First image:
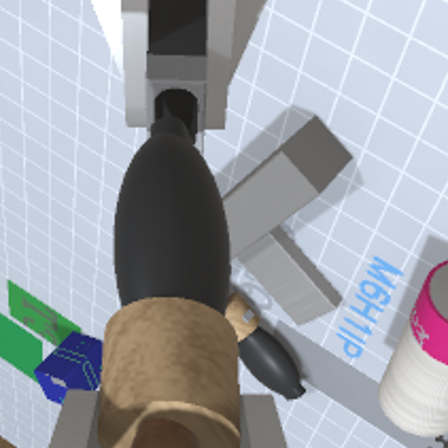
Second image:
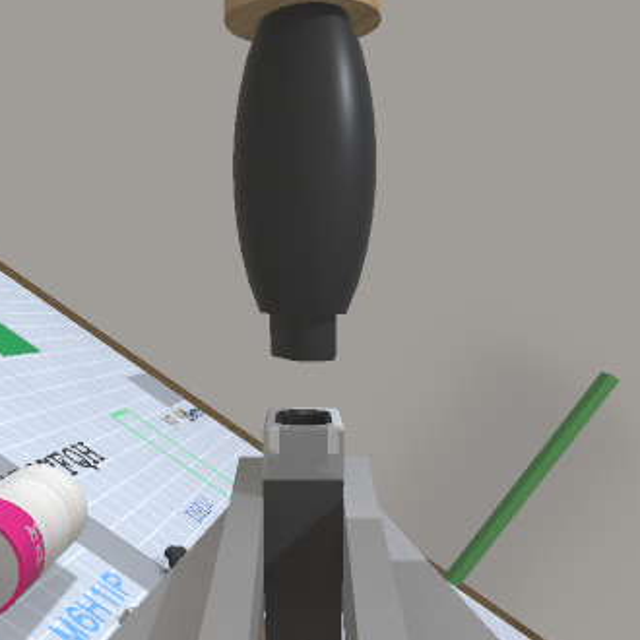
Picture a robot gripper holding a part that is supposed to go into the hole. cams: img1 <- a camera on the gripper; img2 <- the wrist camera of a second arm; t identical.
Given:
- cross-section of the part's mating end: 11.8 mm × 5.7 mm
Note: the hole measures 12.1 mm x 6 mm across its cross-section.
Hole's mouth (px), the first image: (175, 121)
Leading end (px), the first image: (175, 144)
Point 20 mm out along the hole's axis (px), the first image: (173, 211)
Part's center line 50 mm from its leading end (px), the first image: (169, 420)
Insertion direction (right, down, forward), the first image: [0.00, -0.83, 0.55]
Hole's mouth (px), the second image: (303, 416)
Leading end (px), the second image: (302, 357)
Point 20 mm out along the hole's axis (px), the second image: (303, 255)
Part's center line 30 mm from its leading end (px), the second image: (302, 97)
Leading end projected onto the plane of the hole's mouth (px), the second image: (302, 419)
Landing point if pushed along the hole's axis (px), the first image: (176, 111)
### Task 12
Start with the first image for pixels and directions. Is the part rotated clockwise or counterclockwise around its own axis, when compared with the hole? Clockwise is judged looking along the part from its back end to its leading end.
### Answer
Counterclockwise
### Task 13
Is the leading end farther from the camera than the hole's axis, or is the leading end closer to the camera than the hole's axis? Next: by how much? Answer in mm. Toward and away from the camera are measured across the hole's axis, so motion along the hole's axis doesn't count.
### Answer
Closer, 2.1 mm
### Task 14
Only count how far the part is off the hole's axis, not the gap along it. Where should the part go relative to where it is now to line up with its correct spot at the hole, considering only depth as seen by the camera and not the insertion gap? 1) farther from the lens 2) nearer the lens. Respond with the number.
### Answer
1
